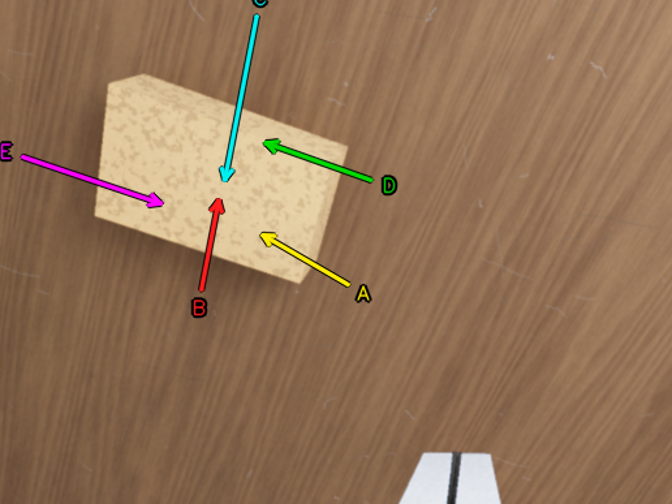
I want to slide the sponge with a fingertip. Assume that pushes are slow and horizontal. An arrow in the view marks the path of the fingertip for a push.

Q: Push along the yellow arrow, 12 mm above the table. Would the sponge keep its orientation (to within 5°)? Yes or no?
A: No
